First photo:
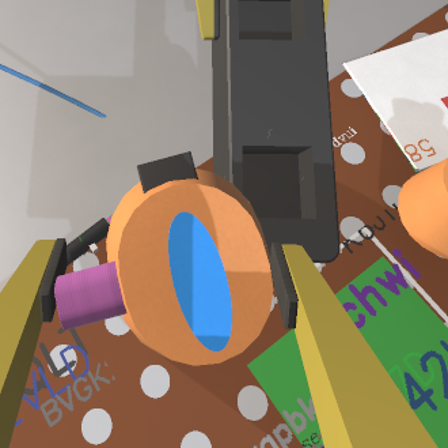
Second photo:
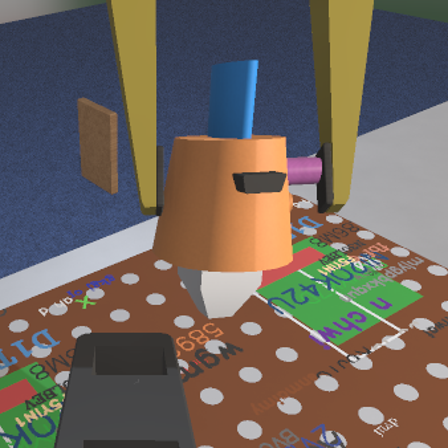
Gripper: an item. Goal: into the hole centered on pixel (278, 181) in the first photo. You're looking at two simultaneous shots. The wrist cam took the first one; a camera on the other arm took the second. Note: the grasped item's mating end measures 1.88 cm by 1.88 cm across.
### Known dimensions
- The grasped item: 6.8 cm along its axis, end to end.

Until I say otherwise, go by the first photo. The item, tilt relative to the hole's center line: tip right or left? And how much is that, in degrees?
0 degrees
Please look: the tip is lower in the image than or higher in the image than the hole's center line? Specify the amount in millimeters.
20.4 mm lower
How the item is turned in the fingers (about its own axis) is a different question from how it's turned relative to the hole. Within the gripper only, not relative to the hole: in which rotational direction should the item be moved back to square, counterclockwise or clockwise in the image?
Clockwise
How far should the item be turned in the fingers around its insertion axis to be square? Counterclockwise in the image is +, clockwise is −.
-16°
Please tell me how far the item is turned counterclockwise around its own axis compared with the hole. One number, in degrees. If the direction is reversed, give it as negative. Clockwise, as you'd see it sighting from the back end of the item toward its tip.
+16
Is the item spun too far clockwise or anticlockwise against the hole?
anticlockwise
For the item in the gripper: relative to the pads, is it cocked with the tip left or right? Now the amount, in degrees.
0 degrees
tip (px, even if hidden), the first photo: (186, 256)
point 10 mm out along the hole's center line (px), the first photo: (285, 178)
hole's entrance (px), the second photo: (129, 359)
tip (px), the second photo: (215, 313)
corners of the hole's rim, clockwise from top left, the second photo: (95, 346), (163, 346), (167, 375), (91, 375)
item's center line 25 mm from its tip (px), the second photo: (221, 232)
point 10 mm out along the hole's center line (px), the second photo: (129, 327)
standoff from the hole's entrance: 6.6 mm
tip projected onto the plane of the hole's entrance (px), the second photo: (213, 333)
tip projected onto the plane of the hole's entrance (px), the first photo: (185, 255)
